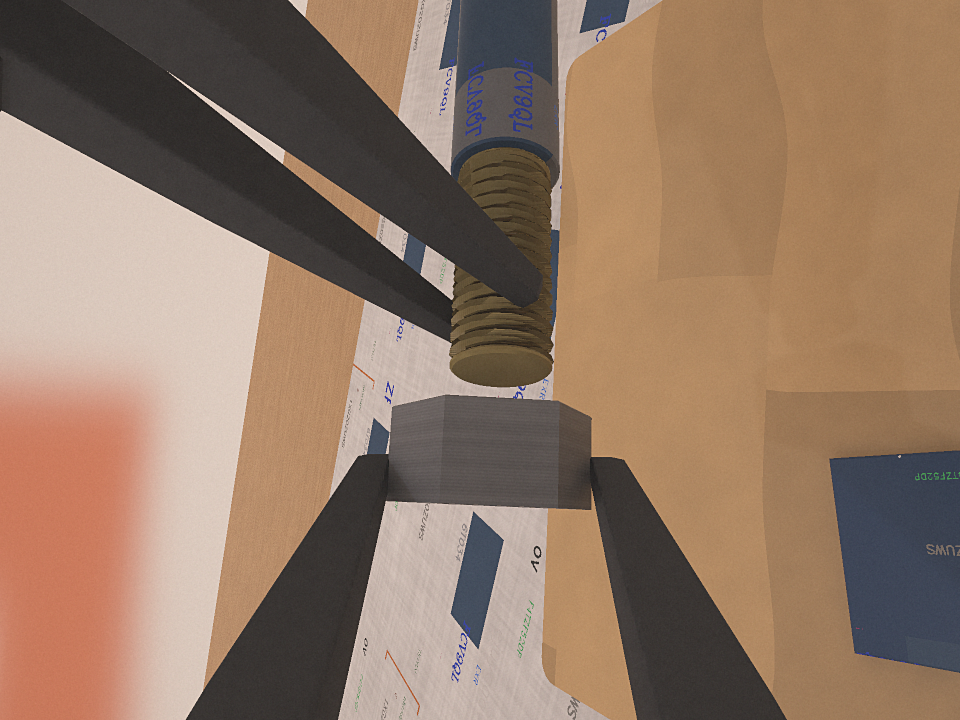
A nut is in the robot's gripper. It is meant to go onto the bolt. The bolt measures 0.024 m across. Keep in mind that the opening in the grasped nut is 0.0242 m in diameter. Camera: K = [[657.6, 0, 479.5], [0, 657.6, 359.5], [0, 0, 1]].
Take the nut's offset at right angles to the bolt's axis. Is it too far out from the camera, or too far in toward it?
Too far out from the camera, 1.7 mm.
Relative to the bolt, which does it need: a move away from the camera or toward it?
toward
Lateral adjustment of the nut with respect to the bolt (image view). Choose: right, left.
Right
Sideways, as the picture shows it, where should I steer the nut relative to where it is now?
Further right
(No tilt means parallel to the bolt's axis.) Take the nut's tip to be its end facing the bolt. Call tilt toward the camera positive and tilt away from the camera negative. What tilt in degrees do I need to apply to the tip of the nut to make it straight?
-9°
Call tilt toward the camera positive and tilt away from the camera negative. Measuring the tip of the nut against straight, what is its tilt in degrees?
+9°
